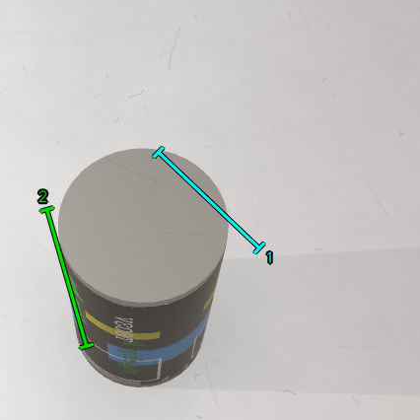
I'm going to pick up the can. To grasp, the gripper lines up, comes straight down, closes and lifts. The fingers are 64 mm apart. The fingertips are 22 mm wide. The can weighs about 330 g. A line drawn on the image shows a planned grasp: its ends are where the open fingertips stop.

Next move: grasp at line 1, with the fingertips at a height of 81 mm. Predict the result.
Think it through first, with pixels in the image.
Open fingertips: (158, 152) and (259, 248)
Way in: clear.
The fingers overlap it by 41 mm from their tips.
They meet a corner or a slope.
That's too steep for friction to hold.
Answer: It slips out as the fingers close.
